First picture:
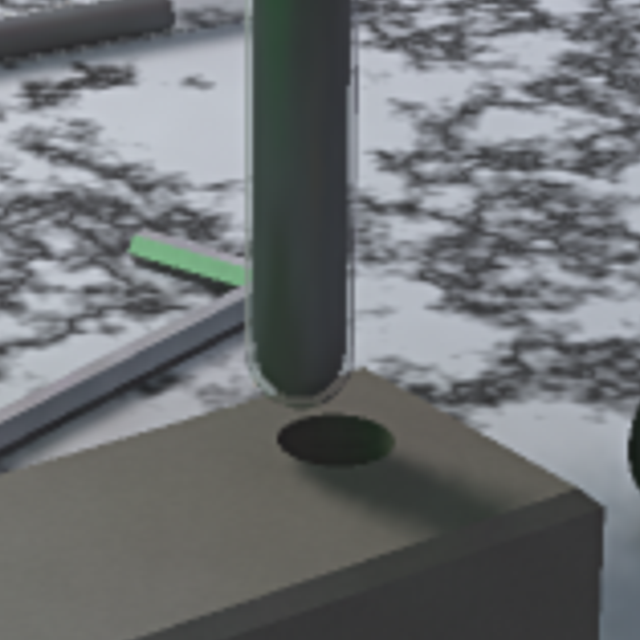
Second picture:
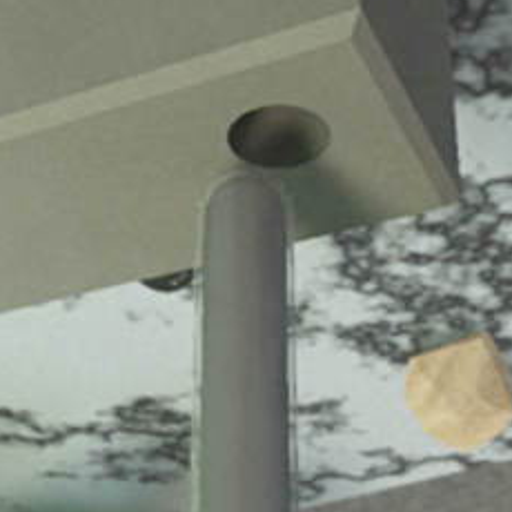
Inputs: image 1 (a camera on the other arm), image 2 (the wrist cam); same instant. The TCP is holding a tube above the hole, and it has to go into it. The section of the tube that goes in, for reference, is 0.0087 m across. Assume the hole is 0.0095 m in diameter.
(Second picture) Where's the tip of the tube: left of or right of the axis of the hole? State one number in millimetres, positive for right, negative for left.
-3.1
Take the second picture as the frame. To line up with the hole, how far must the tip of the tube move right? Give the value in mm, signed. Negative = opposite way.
+3.1
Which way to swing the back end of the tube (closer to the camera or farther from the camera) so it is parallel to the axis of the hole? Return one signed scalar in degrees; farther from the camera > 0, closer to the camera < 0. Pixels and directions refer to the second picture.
0
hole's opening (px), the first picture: [336, 439]
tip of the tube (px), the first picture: [299, 402]
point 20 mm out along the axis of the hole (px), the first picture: [338, 209]
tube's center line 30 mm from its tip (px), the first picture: [301, 46]
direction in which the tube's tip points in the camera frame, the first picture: [0.03, 0.95, 0.31]
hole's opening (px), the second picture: [278, 137]
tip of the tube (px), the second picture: [244, 175]
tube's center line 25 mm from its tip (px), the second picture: [244, 427]
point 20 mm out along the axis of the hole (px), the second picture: [281, 331]
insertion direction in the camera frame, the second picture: [0.00, -0.92, 0.40]
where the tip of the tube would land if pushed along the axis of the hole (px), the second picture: [244, 140]
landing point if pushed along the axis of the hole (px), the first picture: [299, 445]
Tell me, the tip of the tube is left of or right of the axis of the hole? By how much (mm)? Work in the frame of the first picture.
left, 2.9 mm
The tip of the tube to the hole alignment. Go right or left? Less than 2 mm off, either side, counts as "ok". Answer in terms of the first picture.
right
